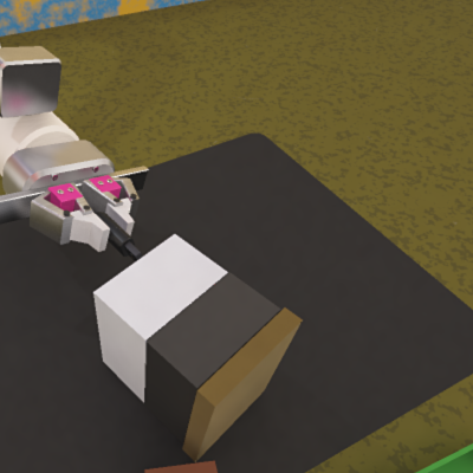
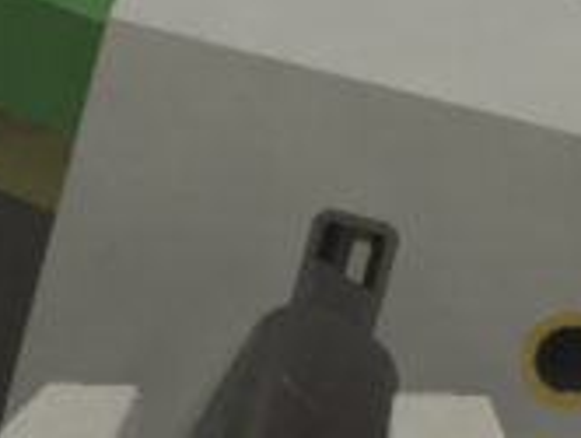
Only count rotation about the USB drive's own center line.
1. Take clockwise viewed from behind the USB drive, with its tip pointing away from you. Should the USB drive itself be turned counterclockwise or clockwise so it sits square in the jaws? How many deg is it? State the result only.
31° counterclockwise

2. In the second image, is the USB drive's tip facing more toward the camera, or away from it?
Away

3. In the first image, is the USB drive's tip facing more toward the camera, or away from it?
Toward

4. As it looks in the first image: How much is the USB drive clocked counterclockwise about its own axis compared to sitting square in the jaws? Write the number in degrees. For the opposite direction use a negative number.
31
